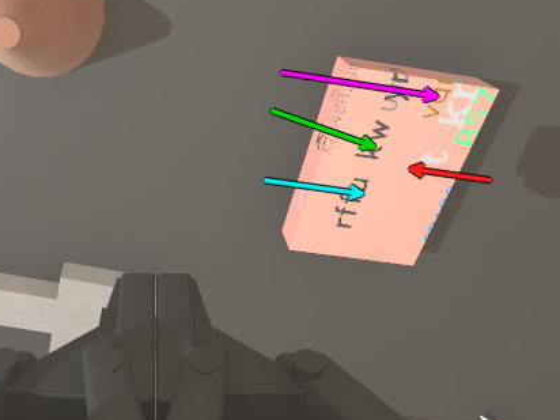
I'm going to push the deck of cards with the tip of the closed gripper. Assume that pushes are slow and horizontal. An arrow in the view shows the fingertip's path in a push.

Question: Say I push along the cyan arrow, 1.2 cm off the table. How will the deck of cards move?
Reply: It slides, and turns counterclockwise by about 20° (seen from above).
